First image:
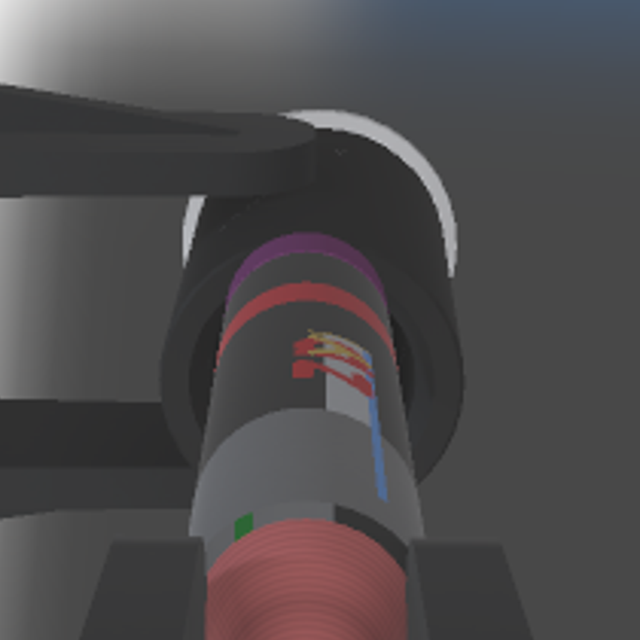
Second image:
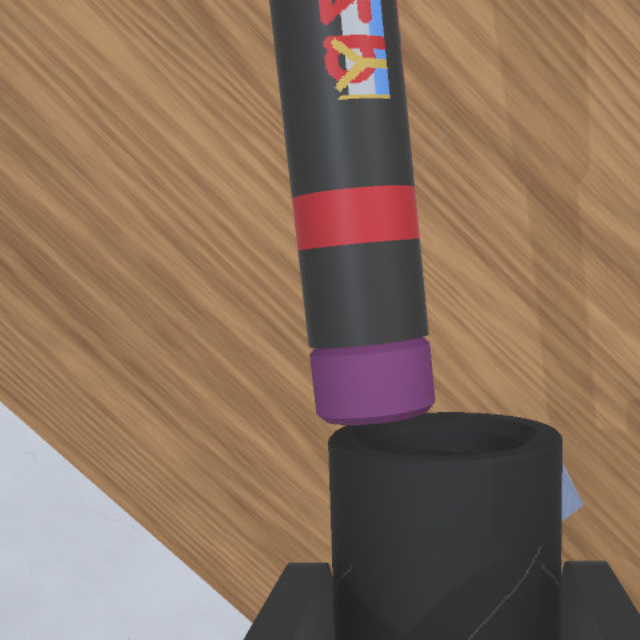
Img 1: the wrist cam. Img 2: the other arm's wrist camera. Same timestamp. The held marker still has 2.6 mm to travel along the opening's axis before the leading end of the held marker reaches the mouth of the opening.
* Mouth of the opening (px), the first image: [311, 384]
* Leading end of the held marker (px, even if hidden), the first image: [306, 308]
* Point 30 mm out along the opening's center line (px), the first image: [303, 515]
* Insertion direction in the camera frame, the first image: [0.05, -0.23, 0.97]
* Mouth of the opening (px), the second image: [444, 433]
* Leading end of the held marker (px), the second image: [376, 414]
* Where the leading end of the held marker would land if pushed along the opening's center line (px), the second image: [377, 435]
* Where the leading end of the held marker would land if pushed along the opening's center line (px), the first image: [307, 299]
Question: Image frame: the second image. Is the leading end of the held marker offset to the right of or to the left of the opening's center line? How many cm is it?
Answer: Left, 0.8 cm
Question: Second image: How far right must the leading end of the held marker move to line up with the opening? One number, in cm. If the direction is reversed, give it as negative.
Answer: 0.8
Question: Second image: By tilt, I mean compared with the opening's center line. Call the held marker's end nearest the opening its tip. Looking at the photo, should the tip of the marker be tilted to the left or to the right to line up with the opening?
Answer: To the left.
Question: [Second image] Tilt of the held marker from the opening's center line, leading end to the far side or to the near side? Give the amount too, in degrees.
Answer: Near side, 1°
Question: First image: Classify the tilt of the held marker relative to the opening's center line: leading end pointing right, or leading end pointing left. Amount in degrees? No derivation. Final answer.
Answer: Left, 1°
